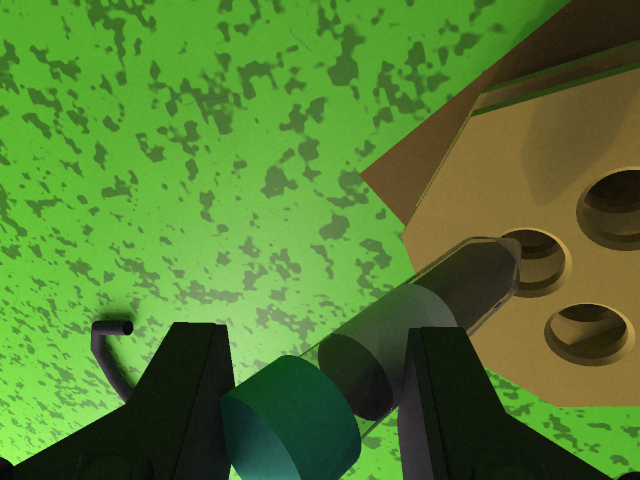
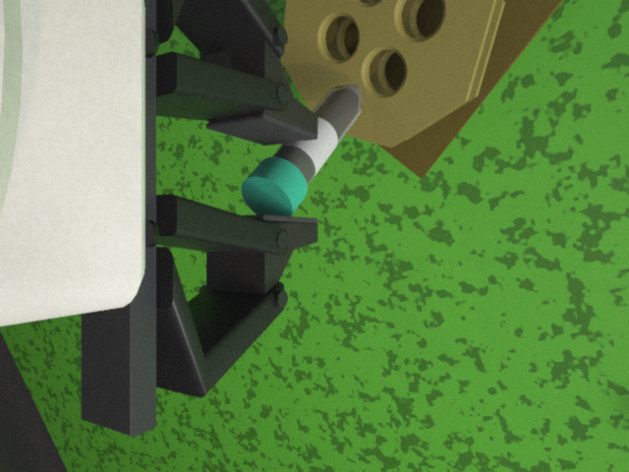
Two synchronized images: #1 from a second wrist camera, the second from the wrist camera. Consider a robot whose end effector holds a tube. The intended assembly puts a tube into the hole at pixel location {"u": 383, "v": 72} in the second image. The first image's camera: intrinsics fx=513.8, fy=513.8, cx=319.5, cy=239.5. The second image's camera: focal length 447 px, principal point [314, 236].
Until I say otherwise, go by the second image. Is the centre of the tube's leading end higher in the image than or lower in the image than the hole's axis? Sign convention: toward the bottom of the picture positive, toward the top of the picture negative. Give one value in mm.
4

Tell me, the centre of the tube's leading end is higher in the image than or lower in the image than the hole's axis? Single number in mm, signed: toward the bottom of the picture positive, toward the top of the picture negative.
4

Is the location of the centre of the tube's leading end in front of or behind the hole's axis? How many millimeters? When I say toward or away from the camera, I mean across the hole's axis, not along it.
behind, 9 mm

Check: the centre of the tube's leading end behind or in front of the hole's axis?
behind

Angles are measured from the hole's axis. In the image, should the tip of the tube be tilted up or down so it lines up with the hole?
down

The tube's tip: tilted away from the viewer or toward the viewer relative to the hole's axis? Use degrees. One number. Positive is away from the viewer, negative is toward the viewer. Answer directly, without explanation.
-1.3
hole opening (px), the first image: [525, 263]
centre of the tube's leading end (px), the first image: [513, 246]
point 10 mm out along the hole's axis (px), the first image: [523, 288]
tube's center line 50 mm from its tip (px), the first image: [363, 369]
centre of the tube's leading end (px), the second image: [356, 88]
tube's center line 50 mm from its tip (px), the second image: [298, 160]
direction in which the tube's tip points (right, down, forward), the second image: [0.43, -0.66, 0.62]
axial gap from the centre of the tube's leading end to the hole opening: 8 mm
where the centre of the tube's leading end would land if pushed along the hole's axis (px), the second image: [364, 86]
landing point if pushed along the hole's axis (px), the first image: [515, 228]
